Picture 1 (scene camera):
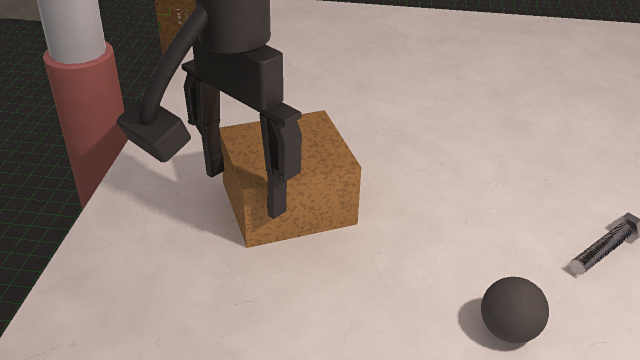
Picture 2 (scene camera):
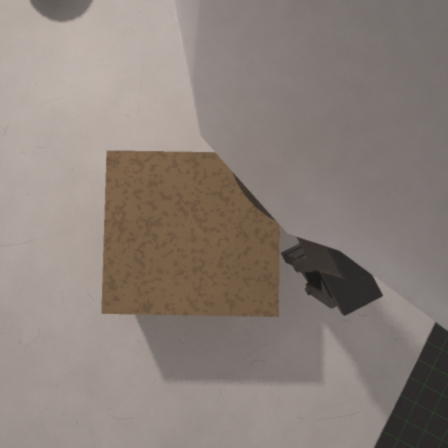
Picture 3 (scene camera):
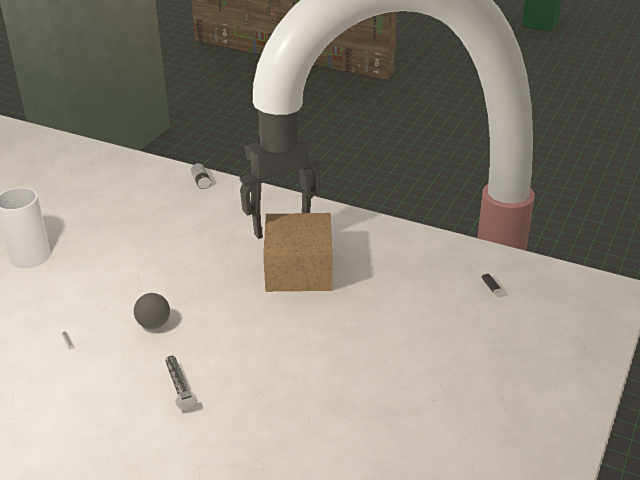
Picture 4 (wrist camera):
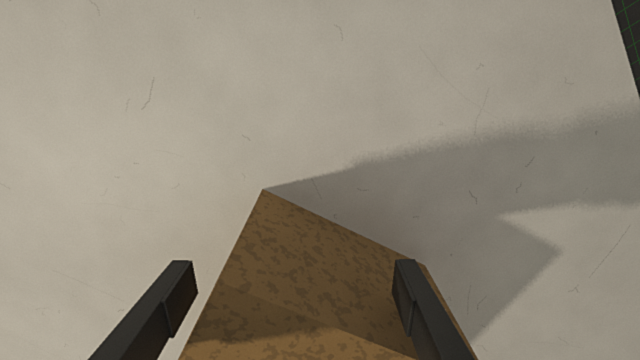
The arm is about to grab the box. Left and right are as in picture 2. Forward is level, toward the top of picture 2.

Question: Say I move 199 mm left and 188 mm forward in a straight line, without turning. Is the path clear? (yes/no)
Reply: no
